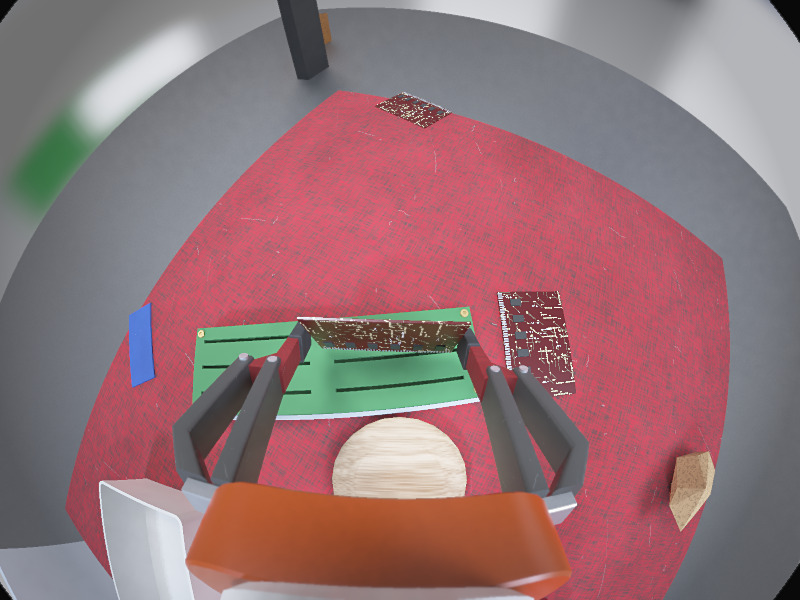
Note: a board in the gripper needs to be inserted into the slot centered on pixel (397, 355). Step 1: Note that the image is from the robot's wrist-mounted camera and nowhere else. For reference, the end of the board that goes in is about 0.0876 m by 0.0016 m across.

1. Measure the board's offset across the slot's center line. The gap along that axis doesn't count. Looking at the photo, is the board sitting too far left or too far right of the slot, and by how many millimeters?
Too far left, 8 mm

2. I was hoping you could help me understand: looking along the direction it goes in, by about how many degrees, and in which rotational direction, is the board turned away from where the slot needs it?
7.9° clockwise

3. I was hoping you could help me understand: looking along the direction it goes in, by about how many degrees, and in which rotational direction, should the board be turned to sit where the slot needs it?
7.9° counterclockwise

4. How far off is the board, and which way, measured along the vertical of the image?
2 mm toward the top

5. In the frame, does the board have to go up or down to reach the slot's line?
It has to go down in the frame.

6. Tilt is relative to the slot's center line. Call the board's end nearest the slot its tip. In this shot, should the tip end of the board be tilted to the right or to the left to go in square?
It should be tilted to the left.

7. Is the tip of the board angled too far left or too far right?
Too far right

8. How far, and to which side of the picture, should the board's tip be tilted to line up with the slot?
2.4° to the left
